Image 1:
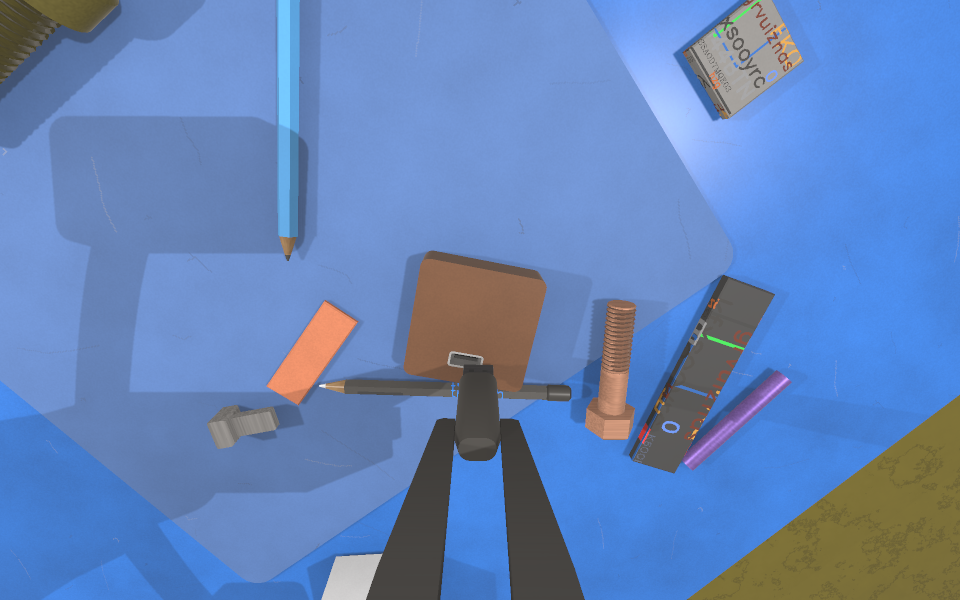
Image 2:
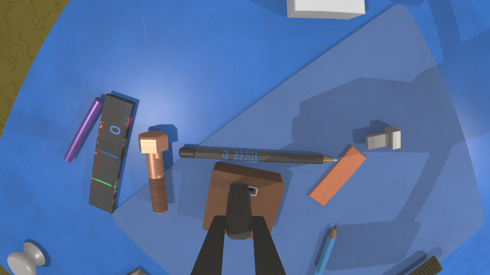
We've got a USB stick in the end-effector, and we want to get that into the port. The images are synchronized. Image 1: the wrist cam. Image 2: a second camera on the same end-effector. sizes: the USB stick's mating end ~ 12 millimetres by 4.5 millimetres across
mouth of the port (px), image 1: (465, 361)
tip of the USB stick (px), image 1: (478, 369)
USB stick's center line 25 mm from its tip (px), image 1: (477, 401)
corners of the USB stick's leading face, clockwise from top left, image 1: (463, 364), (493, 364), (492, 374), (463, 374)
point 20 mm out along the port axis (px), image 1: (464, 384)
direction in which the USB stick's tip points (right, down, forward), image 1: [-0.01, -0.29, 0.96]
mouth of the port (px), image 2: (246, 190)
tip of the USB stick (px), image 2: (239, 186)
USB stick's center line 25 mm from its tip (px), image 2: (238, 205)
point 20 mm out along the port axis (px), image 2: (246, 205)
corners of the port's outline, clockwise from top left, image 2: (238, 185), (256, 188), (255, 195), (237, 191)
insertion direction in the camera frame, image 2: [0.01, -0.29, 0.96]
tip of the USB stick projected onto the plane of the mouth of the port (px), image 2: (239, 186)
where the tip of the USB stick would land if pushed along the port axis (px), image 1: (478, 368)
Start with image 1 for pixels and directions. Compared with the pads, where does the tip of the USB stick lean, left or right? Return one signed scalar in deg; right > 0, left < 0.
0.0
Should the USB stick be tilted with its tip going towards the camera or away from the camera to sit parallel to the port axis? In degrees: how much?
0.1° away
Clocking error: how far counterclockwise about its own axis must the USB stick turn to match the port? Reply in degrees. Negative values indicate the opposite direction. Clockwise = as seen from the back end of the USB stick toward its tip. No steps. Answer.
-10.7
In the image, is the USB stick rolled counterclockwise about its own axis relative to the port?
yes
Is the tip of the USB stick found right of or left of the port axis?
right
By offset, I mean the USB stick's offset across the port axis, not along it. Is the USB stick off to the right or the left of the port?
It's off to the right.
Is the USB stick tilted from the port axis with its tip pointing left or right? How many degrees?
1.2° right
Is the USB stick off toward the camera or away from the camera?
away from the camera
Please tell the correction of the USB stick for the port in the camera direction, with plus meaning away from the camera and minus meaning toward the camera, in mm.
-3.2 mm
